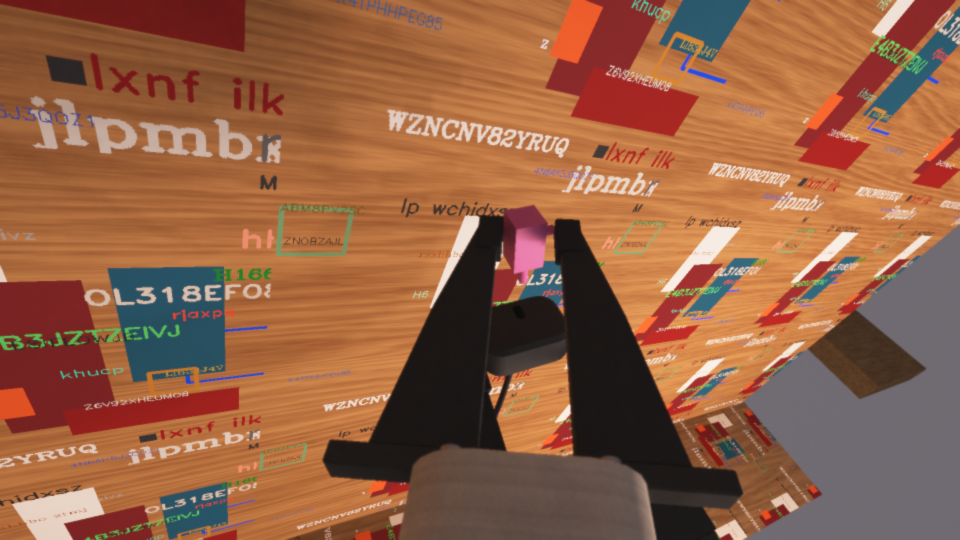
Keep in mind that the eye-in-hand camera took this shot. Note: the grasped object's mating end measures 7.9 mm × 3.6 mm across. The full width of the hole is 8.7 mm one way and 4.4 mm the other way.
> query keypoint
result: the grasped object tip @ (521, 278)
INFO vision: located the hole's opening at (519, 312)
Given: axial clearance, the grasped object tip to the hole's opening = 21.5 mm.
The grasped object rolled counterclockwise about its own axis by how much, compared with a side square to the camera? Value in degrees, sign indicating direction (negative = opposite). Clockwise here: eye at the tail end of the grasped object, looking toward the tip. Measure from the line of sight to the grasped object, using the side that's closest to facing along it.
25

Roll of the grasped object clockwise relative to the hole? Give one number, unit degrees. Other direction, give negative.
0

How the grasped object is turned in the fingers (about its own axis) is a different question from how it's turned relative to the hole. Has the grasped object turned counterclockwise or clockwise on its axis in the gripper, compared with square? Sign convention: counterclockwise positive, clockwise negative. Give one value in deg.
24

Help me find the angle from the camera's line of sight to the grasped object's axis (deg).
47

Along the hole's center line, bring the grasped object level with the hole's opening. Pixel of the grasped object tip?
(518, 312)

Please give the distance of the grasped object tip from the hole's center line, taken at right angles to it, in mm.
0.3

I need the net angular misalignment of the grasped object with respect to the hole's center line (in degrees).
0
